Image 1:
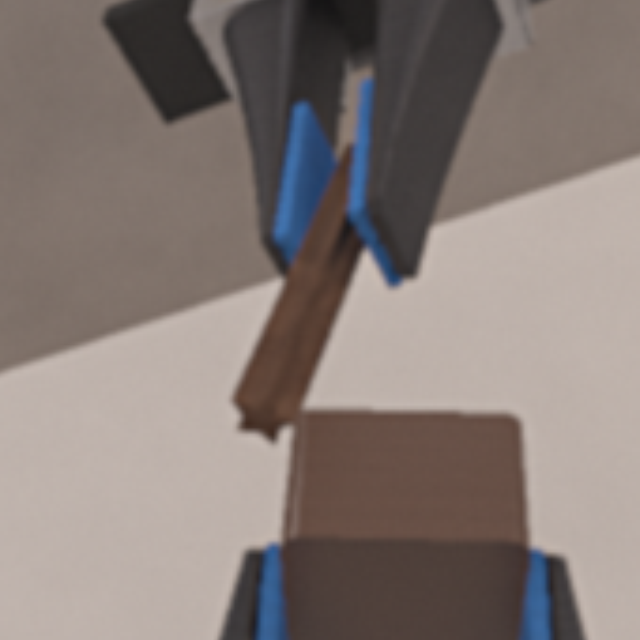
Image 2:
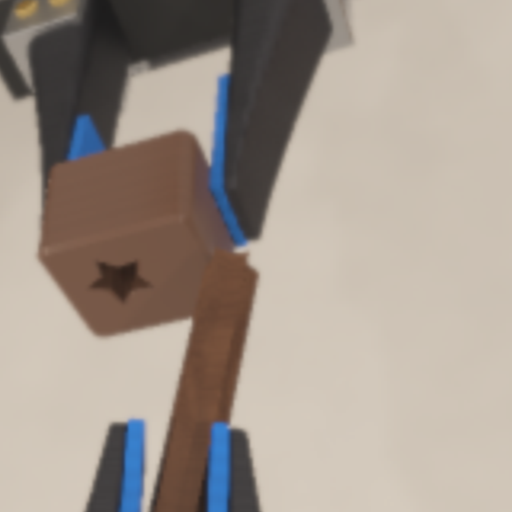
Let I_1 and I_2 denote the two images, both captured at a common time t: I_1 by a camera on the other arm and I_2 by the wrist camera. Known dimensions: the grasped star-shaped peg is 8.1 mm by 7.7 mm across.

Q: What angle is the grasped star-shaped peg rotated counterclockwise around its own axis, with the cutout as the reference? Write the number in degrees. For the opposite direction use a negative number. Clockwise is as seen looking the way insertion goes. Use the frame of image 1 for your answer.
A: -2
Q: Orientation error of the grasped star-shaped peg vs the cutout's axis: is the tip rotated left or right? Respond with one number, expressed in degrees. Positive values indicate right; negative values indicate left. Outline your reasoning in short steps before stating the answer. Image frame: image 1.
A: Tip at (259, 422)
30 mm back along its center line: (323, 272)
If it were straight, that would be at (280, 262)
The difference has a component of 43.0 px right
At about 7.58 px/mm, that's 43.0 / 7.58 = 5.7 mm
Its back end leans asin(5.7 / 30) = 11° that way, so its tip points left
So: -11
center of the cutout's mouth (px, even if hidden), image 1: (427, 467)
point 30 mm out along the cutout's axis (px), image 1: (428, 302)
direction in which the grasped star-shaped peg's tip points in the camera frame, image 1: [-0.20, 0.72, -0.66]
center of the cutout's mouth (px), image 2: (120, 281)
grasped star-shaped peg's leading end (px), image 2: (232, 261)
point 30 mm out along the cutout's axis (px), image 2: (105, 442)
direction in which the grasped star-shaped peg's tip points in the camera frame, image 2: [0.19, -0.85, 0.49]
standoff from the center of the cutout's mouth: 4.1 mm
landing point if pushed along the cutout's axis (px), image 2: (233, 240)
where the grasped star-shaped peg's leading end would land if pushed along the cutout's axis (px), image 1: (256, 447)
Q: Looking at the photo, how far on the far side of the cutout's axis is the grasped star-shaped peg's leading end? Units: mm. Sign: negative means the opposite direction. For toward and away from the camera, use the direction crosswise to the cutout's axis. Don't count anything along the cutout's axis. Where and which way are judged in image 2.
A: -10.4
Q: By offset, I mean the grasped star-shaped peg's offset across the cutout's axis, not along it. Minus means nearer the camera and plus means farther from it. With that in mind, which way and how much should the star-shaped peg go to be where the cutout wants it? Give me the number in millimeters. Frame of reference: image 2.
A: +10.4 mm
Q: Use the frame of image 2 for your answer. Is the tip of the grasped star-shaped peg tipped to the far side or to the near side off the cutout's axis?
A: near side
